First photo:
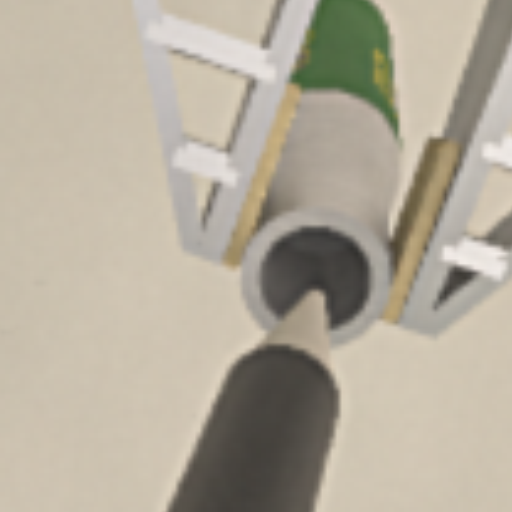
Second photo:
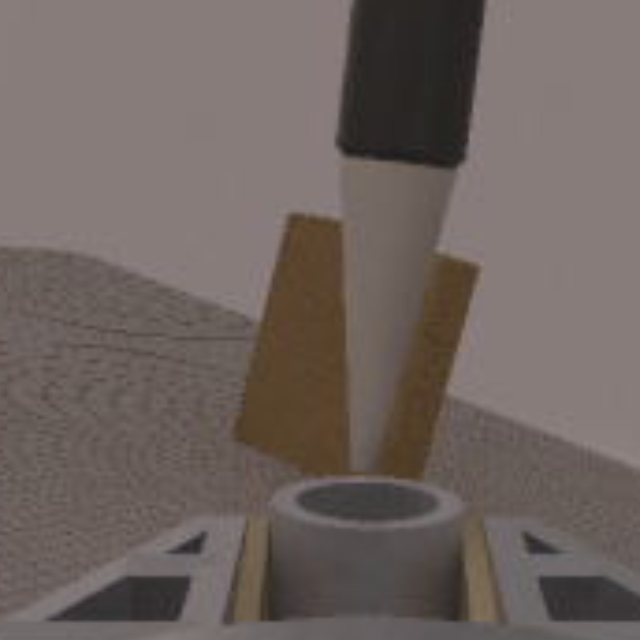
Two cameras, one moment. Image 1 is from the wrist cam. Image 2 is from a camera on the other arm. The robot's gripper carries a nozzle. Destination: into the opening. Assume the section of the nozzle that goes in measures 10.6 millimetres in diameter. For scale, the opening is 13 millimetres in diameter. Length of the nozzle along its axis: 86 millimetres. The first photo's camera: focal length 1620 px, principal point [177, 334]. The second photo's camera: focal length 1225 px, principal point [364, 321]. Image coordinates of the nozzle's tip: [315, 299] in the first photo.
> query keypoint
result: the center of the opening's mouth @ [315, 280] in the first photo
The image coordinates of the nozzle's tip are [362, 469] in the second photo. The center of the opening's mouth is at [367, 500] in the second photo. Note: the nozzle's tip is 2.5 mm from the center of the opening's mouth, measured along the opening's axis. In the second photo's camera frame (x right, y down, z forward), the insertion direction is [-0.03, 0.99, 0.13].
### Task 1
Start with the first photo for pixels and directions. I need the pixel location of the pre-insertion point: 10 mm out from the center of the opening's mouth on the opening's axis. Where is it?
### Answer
[313, 311]

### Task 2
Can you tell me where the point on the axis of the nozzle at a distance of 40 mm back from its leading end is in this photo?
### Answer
[263, 450]

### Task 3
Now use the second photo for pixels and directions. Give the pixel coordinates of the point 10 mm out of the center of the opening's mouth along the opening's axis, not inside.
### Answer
[370, 391]

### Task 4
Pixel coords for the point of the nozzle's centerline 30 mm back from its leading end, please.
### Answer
[402, 138]

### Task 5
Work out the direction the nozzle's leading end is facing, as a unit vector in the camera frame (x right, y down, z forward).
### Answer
[-0.12, 0.99, 0.10]

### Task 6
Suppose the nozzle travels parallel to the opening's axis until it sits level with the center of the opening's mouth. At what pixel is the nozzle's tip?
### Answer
[361, 496]

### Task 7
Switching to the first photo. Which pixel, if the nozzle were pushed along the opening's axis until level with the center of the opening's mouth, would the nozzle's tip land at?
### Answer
[315, 291]

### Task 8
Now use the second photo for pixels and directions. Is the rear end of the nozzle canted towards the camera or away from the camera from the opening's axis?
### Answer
Away

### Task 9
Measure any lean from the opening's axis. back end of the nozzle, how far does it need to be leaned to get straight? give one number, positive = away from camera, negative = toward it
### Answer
-2°

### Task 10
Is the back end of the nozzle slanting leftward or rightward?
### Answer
It slants rightward.

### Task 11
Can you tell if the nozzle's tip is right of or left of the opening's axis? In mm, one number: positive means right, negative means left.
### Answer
-1

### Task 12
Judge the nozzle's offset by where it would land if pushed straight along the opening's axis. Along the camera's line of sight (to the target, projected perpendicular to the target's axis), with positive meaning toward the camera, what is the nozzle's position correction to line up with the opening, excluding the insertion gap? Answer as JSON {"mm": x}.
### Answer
{"mm": 1}

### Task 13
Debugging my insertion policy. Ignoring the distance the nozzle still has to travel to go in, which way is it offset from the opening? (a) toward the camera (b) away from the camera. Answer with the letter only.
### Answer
b
